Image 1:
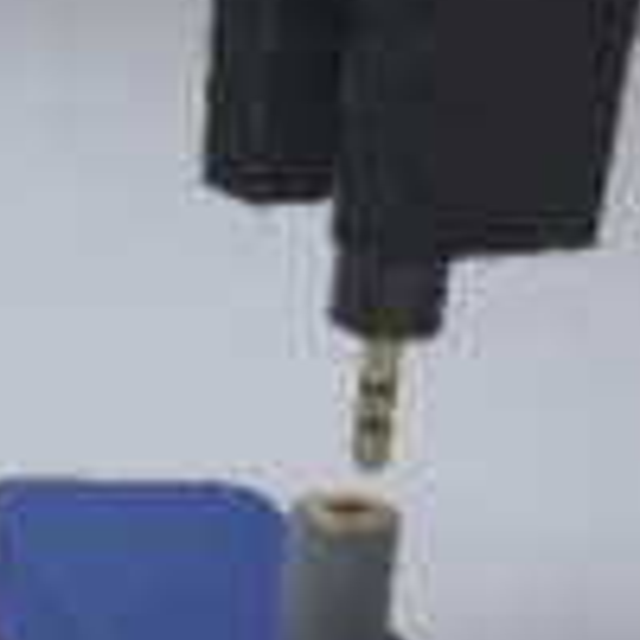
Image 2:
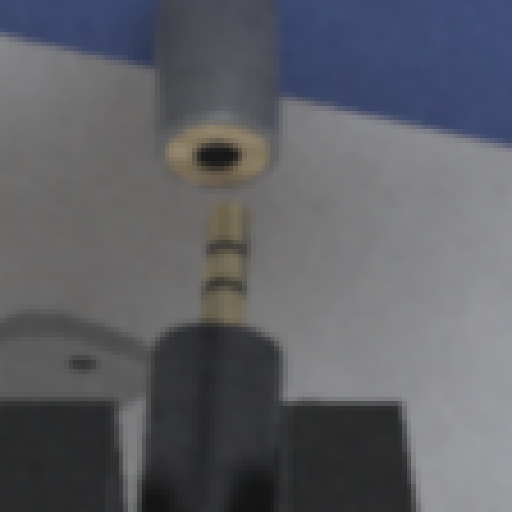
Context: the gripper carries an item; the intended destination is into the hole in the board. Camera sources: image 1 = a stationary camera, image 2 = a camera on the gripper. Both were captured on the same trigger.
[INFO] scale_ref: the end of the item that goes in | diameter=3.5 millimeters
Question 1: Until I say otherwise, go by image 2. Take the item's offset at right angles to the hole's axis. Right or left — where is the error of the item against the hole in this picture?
Right
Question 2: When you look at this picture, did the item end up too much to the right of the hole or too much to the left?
right
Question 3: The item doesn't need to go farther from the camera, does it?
No, it doesn't.
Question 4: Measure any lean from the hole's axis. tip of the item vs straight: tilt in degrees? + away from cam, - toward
+4°
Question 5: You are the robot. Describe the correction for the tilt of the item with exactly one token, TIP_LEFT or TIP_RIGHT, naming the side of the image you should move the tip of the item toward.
TIP_LEFT
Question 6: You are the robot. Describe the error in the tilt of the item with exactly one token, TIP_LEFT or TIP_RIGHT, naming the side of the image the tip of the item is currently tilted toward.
TIP_RIGHT
